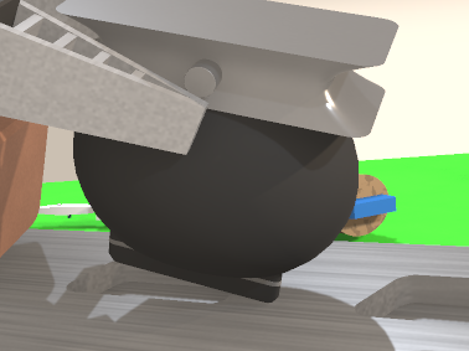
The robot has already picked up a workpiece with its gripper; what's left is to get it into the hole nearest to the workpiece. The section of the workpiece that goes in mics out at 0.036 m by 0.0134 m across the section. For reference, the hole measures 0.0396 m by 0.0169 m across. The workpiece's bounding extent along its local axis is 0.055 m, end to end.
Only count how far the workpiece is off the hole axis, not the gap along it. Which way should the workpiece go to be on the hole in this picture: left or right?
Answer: left

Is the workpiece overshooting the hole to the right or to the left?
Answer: right

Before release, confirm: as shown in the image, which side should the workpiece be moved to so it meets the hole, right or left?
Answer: Left

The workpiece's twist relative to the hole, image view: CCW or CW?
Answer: CCW

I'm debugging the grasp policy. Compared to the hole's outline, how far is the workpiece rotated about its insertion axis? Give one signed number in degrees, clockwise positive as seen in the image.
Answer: -6°

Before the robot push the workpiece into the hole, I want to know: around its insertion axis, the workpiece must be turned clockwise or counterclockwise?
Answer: Clockwise

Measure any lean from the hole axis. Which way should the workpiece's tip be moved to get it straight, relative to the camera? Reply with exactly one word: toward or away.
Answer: toward

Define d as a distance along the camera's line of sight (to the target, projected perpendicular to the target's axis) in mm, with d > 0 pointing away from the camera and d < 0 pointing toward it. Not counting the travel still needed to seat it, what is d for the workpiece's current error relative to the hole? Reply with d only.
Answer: -9.7

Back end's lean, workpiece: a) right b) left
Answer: a

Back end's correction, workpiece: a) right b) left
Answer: b

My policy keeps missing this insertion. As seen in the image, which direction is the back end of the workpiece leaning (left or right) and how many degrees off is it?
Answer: Right, 14 degrees
